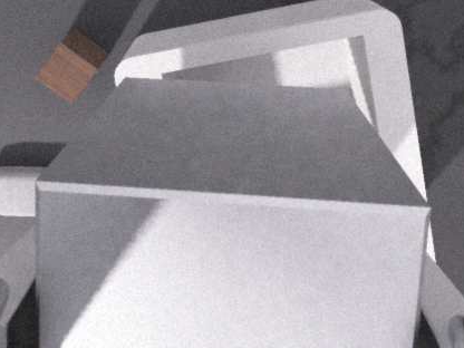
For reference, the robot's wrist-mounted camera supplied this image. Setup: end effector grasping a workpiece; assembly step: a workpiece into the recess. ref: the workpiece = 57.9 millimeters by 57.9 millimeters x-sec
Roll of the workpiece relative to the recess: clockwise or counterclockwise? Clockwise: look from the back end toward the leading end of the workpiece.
clockwise
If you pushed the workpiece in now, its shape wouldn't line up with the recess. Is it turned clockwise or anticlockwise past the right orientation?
It's turned clockwise past it.
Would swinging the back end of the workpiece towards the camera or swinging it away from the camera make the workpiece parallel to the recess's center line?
away
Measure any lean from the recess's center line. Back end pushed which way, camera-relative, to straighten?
Away from the camera.
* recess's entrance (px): (279, 149)
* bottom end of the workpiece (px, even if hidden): (229, 186)
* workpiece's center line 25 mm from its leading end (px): (226, 231)
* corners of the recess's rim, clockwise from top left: (160, 73), (363, 34), (392, 222), (201, 254)
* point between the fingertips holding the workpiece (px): (224, 280)
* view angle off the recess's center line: 24°
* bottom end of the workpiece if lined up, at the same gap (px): (286, 176)
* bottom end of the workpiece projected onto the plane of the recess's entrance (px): (227, 157)
